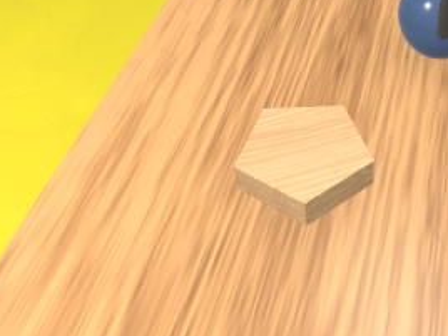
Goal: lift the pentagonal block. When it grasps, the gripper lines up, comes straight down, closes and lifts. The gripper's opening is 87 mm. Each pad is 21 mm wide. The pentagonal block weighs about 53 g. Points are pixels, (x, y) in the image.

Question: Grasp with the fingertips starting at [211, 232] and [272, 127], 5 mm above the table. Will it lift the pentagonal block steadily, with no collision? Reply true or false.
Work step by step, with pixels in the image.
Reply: Way in: a finger hits the pentagonal block at [286, 112].
Answer: false
